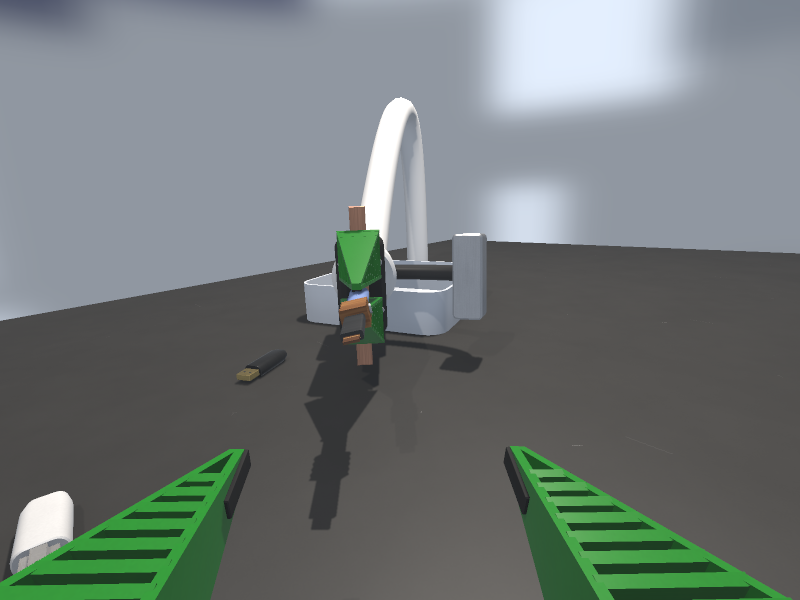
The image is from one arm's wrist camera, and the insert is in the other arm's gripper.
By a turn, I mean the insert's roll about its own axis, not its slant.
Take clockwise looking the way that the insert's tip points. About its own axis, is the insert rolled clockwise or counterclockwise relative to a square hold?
Clockwise

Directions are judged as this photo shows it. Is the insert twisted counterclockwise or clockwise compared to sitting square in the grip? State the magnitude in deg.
Counterclockwise, 11 deg
